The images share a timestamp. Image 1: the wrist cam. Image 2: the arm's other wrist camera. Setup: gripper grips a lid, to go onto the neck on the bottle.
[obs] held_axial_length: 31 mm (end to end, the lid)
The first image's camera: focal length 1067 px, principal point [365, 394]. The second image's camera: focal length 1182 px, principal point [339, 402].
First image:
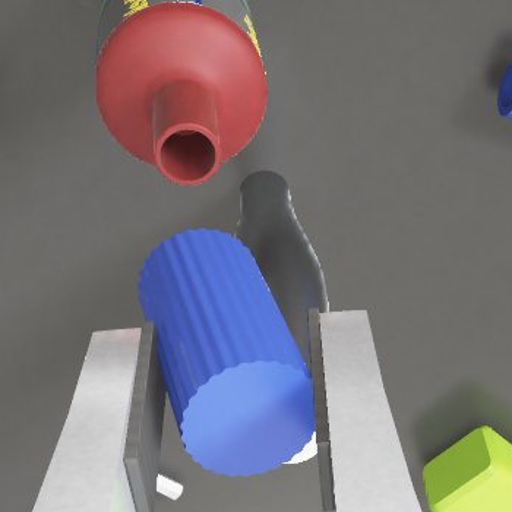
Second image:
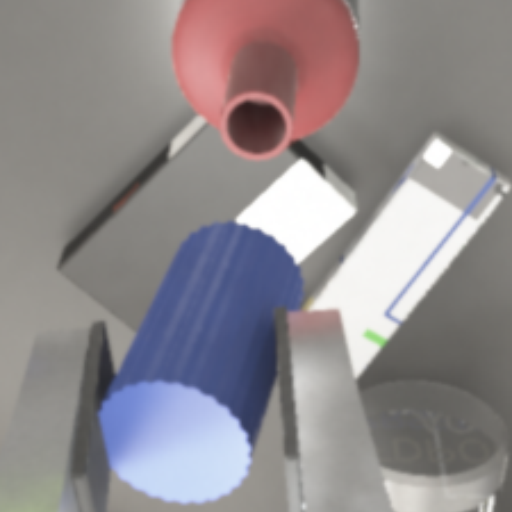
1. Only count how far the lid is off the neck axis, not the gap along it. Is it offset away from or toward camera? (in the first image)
Toward
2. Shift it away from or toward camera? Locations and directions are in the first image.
Away
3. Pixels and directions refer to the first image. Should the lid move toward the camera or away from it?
away
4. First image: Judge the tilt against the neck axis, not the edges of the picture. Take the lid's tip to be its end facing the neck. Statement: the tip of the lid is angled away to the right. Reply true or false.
false
